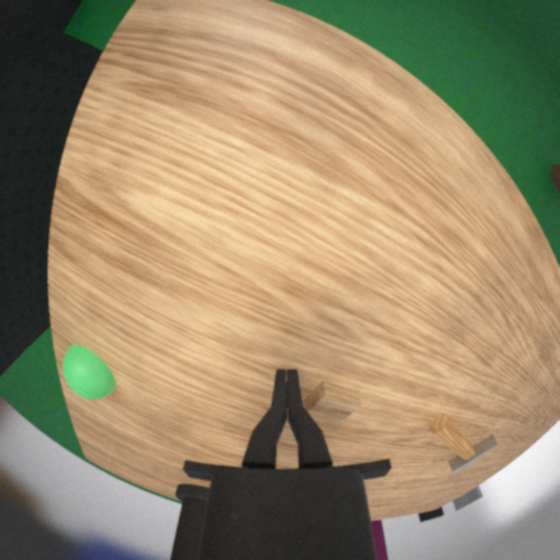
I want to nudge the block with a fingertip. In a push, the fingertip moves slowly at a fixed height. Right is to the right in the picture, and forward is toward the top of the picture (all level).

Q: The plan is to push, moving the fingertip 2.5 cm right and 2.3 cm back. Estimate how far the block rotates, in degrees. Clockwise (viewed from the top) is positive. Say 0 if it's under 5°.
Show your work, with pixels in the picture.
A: The push goes from (286, 378) to (323, 399).
In the picture, it goes mostly right.
The center of mass is at (332, 402).
The push's line passes through the center of mass.
Pushing right, through the center of mass, slides it with almost no turn.
Answer: 0

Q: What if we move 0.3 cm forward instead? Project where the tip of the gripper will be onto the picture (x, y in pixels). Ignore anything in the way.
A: (286, 374)

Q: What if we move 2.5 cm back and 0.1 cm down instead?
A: (286, 401)

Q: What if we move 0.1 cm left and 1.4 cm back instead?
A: (284, 392)

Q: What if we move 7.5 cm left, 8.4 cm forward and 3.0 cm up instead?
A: (98, 266)

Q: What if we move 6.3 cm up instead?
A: (287, 475)

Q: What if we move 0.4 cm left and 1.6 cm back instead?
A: (280, 394)
